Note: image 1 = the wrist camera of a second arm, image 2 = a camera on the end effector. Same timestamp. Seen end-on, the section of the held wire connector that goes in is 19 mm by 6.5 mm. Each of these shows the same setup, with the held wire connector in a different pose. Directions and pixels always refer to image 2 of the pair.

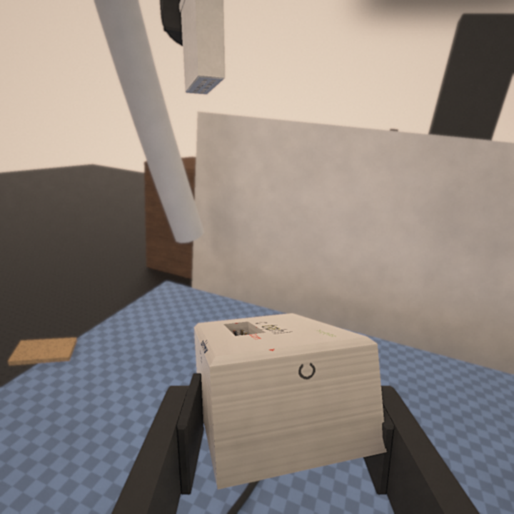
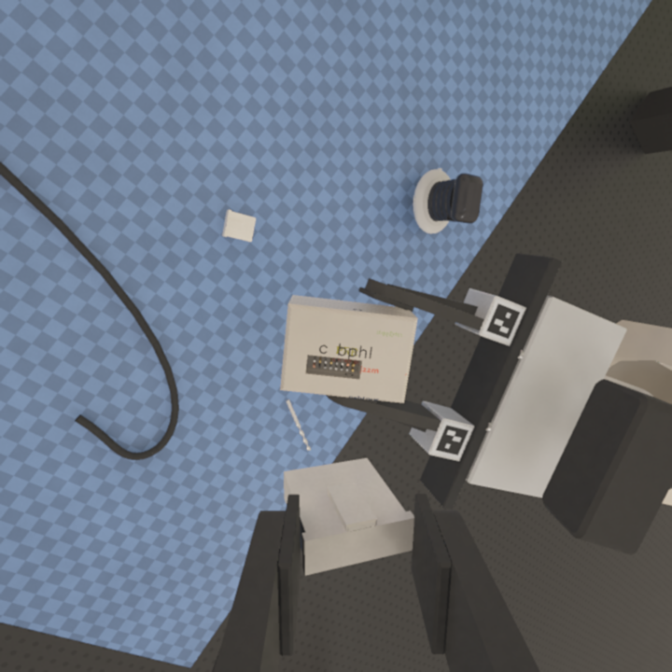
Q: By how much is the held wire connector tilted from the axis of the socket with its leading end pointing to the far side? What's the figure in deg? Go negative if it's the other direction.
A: -2
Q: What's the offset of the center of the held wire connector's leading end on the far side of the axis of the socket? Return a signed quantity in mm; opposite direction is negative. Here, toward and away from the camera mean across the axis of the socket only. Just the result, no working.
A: 5.3
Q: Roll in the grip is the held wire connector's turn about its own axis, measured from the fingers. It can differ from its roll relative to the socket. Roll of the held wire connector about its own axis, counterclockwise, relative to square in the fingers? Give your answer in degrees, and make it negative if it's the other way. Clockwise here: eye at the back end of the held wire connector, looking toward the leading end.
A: 0
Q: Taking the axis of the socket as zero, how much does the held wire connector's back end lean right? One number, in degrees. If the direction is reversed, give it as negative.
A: 17

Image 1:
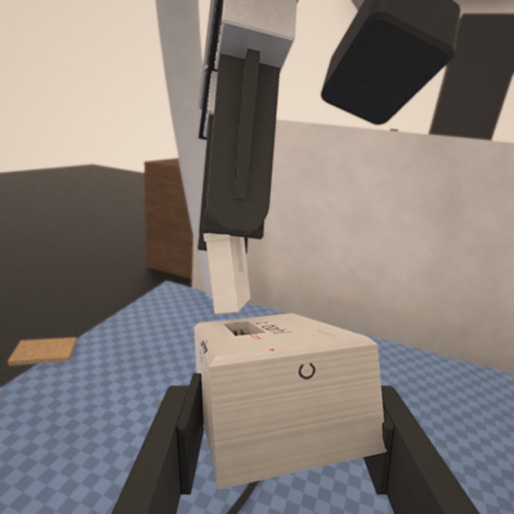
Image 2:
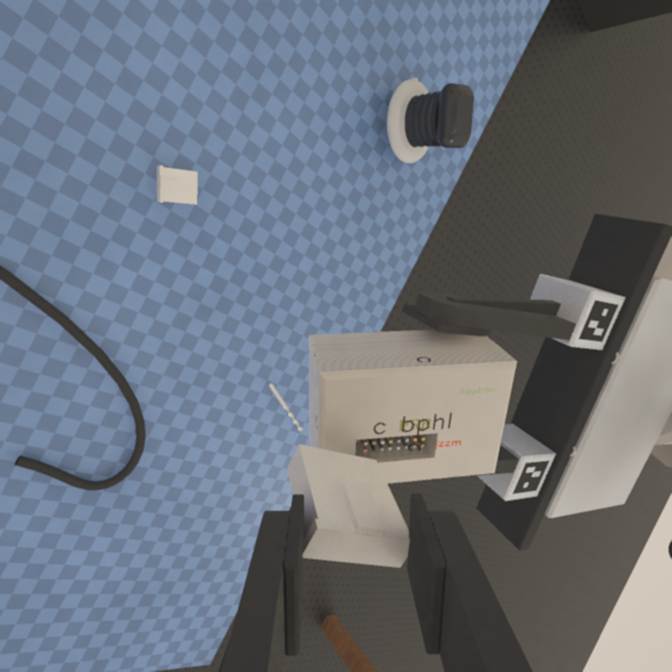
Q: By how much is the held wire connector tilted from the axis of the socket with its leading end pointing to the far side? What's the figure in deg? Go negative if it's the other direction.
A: -5
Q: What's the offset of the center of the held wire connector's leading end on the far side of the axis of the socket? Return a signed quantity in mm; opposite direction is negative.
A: -5.8
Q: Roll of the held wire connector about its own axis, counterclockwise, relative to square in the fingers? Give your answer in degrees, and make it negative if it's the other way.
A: -25
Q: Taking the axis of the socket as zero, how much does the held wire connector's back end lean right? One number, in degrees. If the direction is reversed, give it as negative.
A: 3

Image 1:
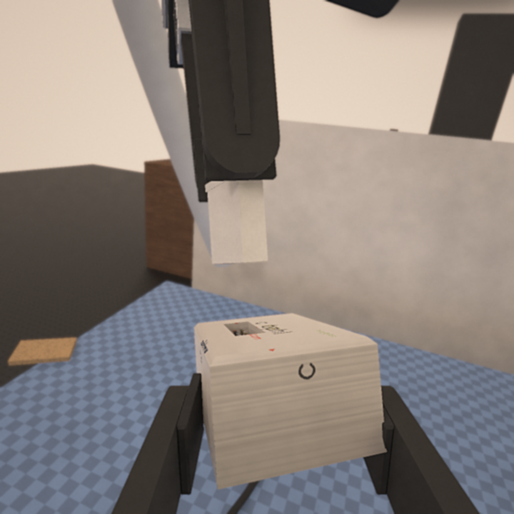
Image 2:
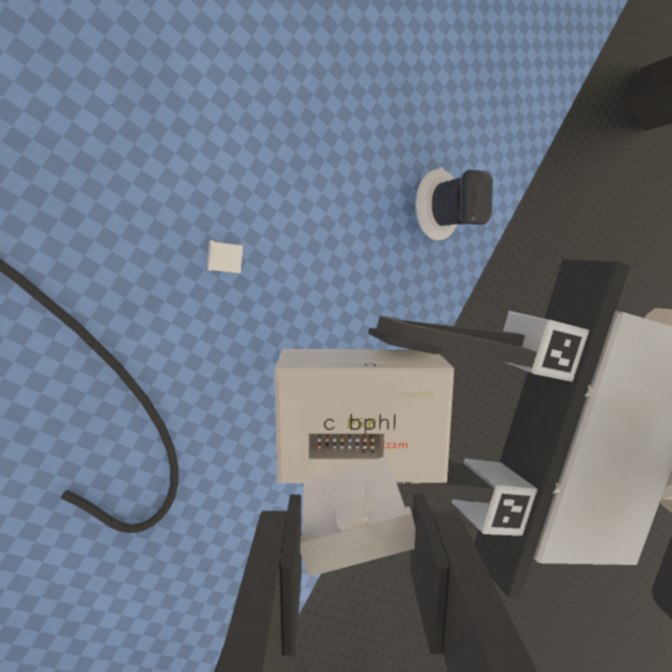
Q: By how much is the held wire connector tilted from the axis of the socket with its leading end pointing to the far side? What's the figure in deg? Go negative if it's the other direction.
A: 0
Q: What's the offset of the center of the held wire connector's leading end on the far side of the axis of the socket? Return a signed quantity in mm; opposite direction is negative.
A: 0.1
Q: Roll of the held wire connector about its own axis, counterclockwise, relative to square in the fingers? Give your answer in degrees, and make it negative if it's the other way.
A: 15
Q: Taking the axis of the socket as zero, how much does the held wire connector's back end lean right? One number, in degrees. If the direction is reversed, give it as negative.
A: 2
